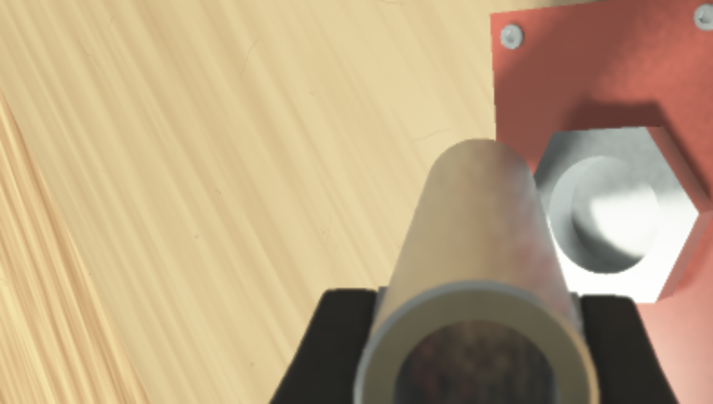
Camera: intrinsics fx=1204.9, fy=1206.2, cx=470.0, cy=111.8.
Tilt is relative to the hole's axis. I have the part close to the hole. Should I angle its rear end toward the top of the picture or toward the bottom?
Top
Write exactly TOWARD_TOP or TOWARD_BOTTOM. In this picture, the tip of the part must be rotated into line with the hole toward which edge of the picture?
TOWARD_BOTTOM
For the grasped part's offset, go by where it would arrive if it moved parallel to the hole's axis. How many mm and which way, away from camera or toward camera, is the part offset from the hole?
17.0 mm away from the camera.
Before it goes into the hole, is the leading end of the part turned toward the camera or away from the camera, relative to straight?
away
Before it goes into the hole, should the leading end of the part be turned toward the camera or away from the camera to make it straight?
toward
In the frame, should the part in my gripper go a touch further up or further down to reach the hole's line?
down
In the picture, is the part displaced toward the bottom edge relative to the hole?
No
